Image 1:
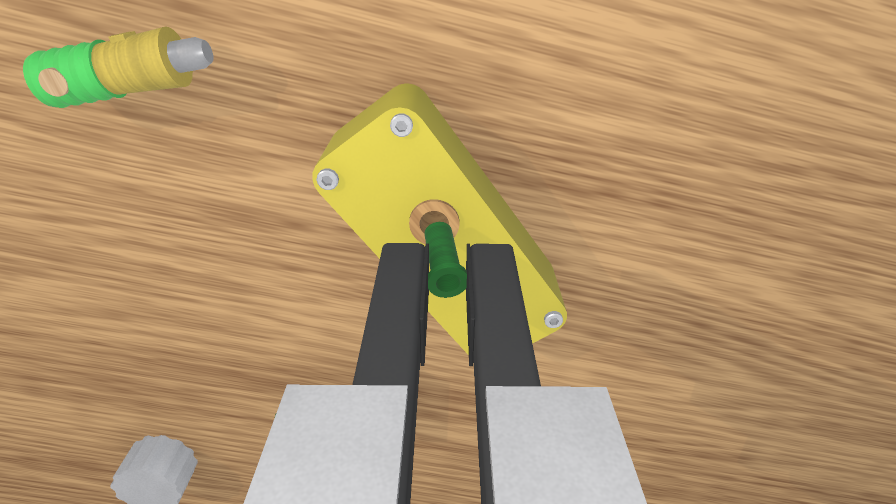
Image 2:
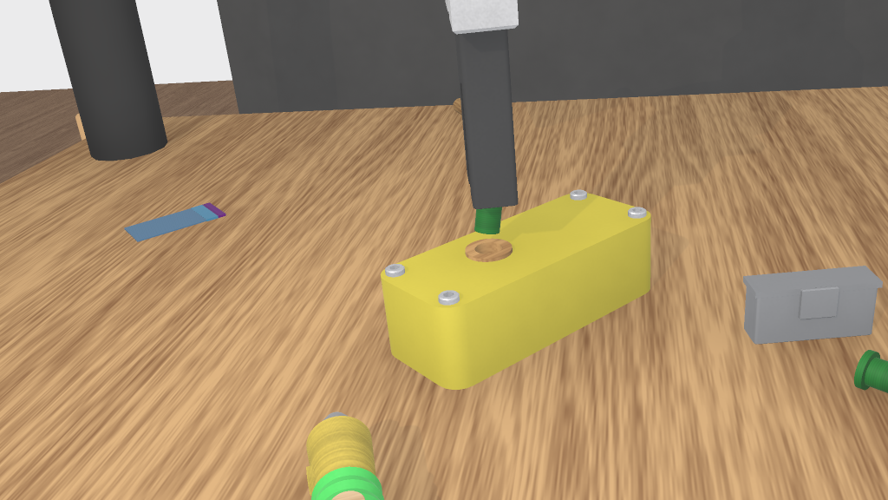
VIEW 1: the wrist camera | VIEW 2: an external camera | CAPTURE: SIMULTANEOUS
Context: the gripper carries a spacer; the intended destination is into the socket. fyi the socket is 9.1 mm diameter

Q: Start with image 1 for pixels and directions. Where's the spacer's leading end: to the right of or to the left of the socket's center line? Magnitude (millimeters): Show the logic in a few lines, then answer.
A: Tip at (438, 232), socket at (434, 224)
Gap along the axis ≈ 5.5 mm
Pushed straight in, it lands at (438, 224)
Its miss has a component of 4.3 px to the right
Scale that way ≈ 3.24 px/mm
Offset = 4.3 / 3.24 = 1.3 mm
Answer: Right, 1.3 mm
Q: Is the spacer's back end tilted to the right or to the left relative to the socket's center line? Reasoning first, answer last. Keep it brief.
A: Tip at (438, 232)
20 mm back along its center line: (447, 278)
If it were straight, that would be at (436, 268)
The difference has a component of 11.1 px to the right
At about 3.71 px/mm, that's 11.1 / 3.71 = 3.0 mm
Its back end leans asin(3.0 / 20) = 9° that way, so its tip points to the left
Answer: Right
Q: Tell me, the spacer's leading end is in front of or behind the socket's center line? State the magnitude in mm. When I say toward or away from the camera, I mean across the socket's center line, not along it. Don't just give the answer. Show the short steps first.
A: Image 1: tip at (438, 232), socket at (434, 224)
Image 2: tip at (487, 231), socket at (488, 248)
Let g be the gap along the axis, d the offset away from image 1's camera, and s the offset to the right in image 1
s ≈ 1.3 mm
In image 1 it looks 2.5 mm out along the axis: 0.46 g + 0.89 d - 0.01 s = 2.5
In image 2 it looks 5.6 mm out along the axis: 0.91 g + 0.41 s = 5.6
Solving: g = 5.6 mm, d = -0.1 mm
Answer: In front, 0.1 mm
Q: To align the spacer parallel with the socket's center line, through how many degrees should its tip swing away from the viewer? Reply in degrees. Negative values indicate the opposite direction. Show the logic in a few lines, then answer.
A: If it were straight, the spacer would be seen about 29° from end-on
It's seen about 39° from end-on
Its back end leans 39 - 29 = 10° away from the viewer, so its tip points toward the viewer
Answer: 10
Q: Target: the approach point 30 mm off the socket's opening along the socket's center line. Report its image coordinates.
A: (431, 277)
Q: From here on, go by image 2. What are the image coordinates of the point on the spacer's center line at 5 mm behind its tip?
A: (488, 216)
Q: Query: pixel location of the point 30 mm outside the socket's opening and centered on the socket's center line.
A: (481, 161)
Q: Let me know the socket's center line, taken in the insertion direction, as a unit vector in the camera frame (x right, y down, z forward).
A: [0.09, 0.91, 0.41]
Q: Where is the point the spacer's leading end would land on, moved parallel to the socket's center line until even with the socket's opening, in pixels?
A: (488, 246)
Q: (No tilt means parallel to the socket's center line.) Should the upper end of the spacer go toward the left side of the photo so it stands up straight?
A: Yes
